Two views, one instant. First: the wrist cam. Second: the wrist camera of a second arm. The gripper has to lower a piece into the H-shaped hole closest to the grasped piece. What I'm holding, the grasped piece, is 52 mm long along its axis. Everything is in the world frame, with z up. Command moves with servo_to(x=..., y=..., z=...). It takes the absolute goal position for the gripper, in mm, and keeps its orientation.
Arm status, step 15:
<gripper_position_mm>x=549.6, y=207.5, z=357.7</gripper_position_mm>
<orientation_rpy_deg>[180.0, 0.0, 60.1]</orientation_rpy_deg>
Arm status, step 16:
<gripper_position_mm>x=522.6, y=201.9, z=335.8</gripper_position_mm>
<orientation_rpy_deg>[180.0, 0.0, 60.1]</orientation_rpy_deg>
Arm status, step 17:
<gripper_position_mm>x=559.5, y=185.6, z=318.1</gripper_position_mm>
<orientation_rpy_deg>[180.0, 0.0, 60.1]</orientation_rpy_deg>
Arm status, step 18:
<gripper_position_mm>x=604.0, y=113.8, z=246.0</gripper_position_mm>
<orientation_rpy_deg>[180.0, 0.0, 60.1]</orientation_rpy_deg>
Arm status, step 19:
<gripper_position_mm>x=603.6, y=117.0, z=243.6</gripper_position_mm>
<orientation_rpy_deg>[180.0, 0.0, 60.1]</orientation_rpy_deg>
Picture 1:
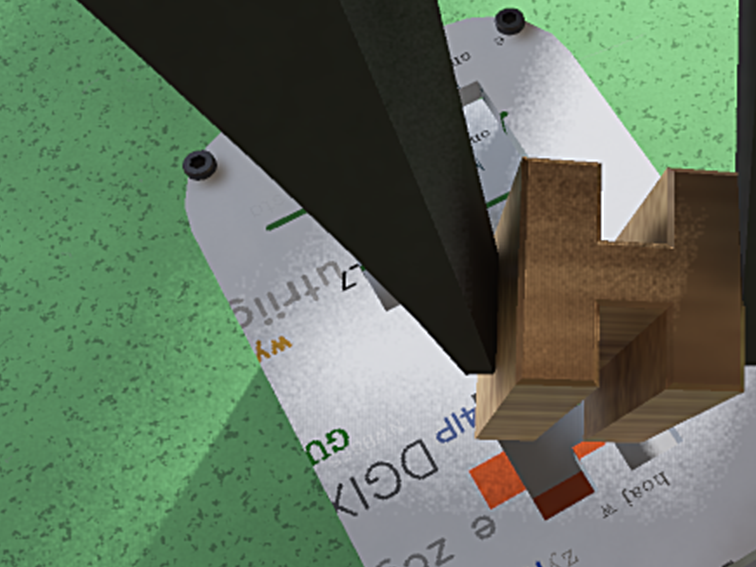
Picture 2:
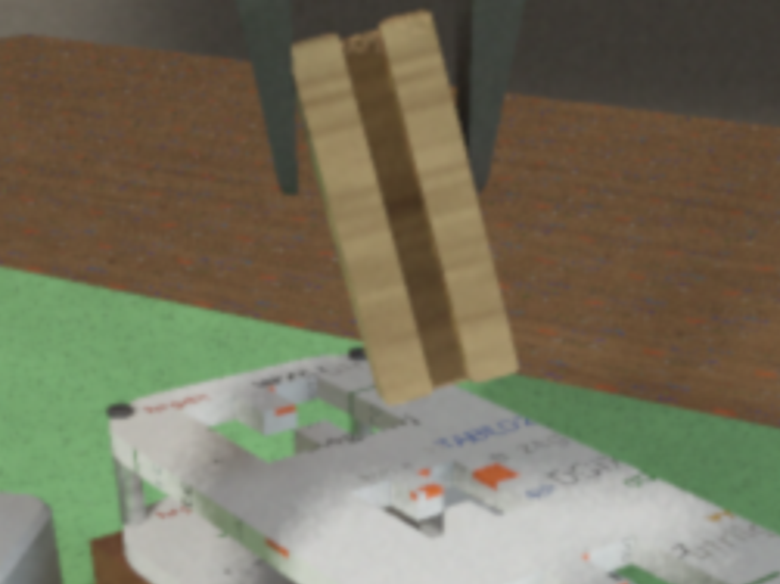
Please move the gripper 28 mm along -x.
servo_to(x=575.6, y=117.0, z=243.6)
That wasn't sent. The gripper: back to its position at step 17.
servo_to(x=559.5, y=185.6, z=318.1)
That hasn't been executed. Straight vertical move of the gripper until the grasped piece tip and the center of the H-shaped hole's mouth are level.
servo_to(x=603.6, y=117.0, z=224.4)
